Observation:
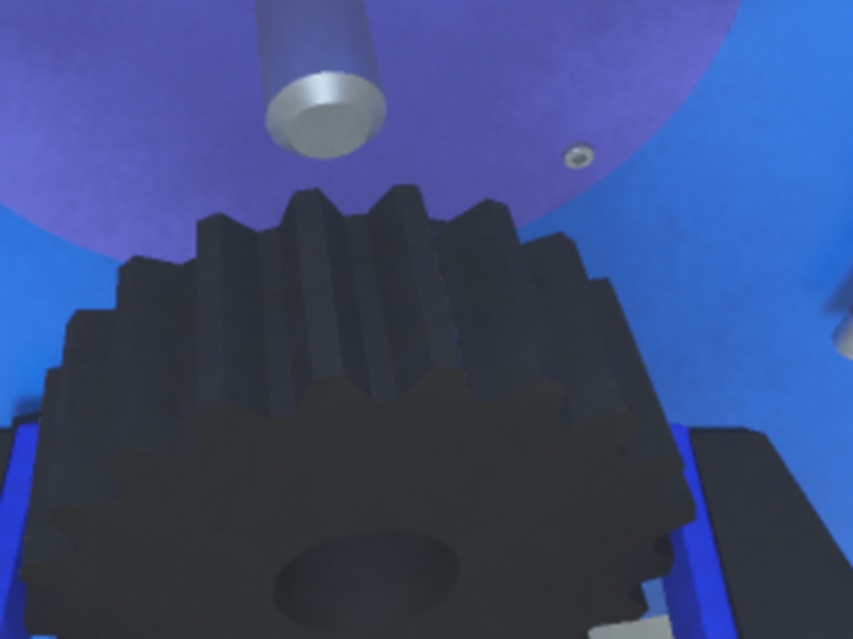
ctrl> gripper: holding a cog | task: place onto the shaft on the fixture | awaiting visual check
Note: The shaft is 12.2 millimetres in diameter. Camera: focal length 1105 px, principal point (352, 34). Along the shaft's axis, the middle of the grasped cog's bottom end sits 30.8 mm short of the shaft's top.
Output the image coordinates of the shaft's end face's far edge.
(332, 158)
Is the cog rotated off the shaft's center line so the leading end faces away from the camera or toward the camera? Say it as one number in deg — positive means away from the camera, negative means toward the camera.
+6
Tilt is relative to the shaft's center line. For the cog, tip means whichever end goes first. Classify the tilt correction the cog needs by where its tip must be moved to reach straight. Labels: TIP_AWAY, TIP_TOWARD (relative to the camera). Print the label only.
TIP_TOWARD
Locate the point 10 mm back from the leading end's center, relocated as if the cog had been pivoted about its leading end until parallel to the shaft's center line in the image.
(360, 528)
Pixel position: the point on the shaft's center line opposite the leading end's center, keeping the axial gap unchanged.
(374, 419)
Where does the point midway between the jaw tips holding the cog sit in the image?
(352, 448)
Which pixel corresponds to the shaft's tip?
(328, 131)
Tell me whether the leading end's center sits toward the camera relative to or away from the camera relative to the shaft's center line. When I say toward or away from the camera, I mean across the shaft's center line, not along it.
Toward
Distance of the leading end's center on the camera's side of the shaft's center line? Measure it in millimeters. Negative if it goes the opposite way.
+4.1
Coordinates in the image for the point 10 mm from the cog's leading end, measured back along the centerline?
(359, 520)
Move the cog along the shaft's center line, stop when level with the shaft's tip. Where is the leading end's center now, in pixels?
(303, 105)
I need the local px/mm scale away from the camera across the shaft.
6.9
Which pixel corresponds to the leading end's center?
(342, 397)
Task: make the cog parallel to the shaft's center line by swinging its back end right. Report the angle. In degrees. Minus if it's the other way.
0
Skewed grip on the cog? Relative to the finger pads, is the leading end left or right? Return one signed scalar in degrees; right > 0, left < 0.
-7
